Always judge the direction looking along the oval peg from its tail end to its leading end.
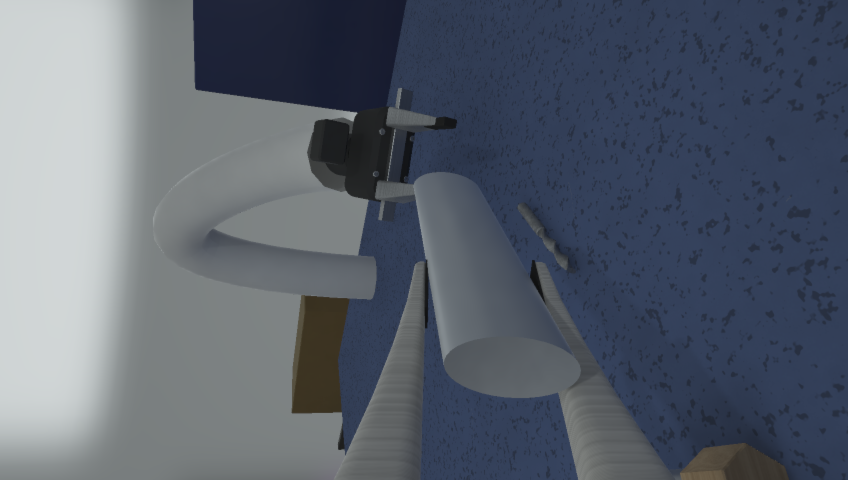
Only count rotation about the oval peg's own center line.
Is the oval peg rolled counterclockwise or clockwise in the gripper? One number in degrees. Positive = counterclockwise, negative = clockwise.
-10.7
